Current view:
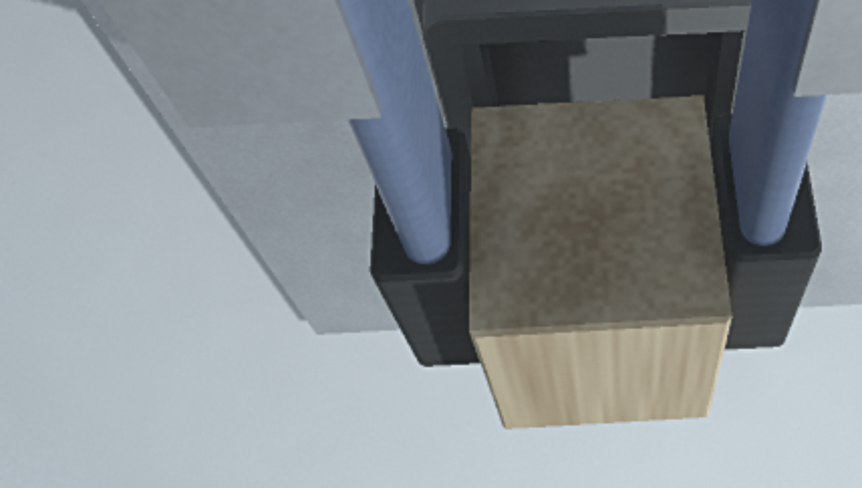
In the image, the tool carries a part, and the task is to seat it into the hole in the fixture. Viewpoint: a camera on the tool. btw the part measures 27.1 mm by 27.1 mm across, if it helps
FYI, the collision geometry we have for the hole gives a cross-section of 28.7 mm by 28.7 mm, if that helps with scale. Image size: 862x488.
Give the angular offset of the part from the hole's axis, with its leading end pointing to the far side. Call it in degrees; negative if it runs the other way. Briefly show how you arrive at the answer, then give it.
Leading end at (591, 171)
30 mm back along its center line: (603, 379)
If it were straight, that would be at (603, 379)
The difference has a component of 0.2 px to the near side
At about 3.54 px/mm, that's 0.2 / 3.54 = 0.1 mm
Its tail end leans asin(0.1 / 30) = 0° that way
Answer: 0
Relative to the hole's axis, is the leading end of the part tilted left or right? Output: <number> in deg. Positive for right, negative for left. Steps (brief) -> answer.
Leading end at (591, 171)
30 mm back along its center line: (603, 379)
If it were straight, that would be at (603, 379)
The difference has a component of 0.4 px right
At about 8.55 px/mm, that's 0.4 / 8.55 = 0.0 mm
Its tail end leans asin(0.0 / 30) = 0° that way
Answer: 0
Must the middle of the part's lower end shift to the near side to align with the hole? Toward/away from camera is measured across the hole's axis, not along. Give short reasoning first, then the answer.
Leading end at (591, 171), hole at (604, 133)
Gap along the axis ≈ 4.7 mm
Pushed straight in, it lands at (590, 142)
Its miss has a component of 8.3 px to the far side
Scale that way ≈ 5.03 px/mm
Offset = 8.3 / 5.03 = 1.7 mm
Answer: yes
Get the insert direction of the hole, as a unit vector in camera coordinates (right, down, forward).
[-0.06, -0.91, 0.41]
